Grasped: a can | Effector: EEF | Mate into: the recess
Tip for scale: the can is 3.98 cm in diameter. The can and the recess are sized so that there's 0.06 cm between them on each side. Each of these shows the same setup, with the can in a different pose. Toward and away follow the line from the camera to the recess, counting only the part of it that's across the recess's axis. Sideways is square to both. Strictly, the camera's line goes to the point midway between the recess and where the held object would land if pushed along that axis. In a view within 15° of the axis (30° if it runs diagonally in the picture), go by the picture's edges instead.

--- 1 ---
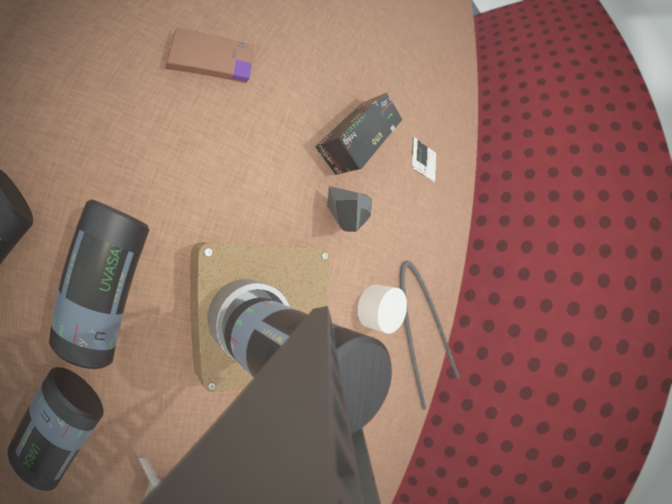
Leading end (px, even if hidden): (256,331)
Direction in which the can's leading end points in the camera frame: [-0.65, -0.05, 0.76]

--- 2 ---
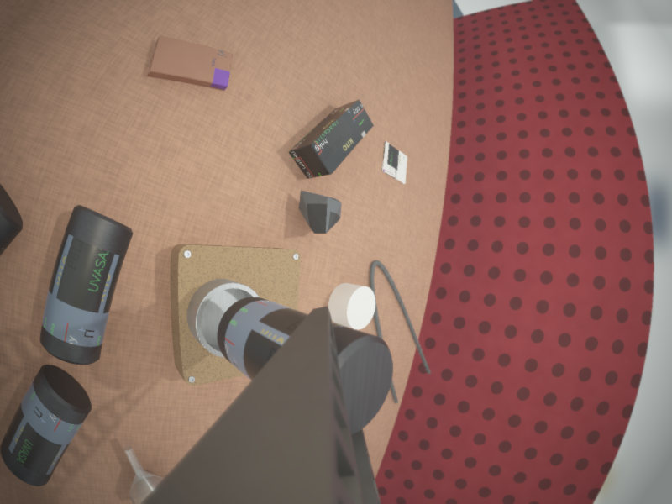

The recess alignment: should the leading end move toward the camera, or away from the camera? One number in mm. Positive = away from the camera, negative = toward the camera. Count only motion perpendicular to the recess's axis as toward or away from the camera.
0.0
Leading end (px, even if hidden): (249,331)
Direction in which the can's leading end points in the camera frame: [-0.71, -0.06, 0.70]
